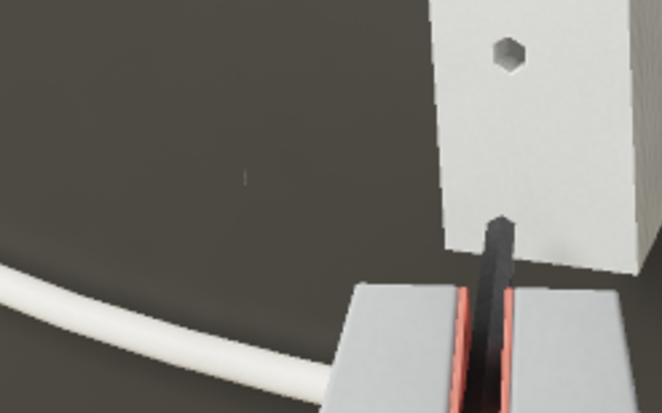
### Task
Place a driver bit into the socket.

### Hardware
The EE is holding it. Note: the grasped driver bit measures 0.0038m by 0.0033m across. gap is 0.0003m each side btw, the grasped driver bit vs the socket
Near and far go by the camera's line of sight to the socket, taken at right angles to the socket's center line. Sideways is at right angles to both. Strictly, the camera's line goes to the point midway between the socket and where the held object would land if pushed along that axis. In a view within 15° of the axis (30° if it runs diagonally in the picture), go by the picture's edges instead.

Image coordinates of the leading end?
(501, 229)
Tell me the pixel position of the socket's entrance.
(509, 55)
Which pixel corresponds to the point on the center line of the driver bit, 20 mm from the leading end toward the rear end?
(491, 321)
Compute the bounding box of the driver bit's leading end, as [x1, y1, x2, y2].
[486, 214, 515, 244]
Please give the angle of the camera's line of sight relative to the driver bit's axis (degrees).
25
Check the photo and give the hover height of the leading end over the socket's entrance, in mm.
4.5
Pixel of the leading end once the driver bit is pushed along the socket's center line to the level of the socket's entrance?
(514, 212)
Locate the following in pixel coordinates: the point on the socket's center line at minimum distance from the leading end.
(495, 67)
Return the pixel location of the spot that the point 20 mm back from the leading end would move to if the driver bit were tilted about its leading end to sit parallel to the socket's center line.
(427, 322)
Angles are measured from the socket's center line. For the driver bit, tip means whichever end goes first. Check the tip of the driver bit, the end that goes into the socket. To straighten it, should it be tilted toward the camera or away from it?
Toward the camera
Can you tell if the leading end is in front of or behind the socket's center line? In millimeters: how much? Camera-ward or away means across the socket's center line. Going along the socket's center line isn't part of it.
14.7 mm behind
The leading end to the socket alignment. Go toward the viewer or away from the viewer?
toward
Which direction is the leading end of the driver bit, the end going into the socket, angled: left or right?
left
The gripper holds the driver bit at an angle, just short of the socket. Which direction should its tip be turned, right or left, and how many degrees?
Right, 12 degrees
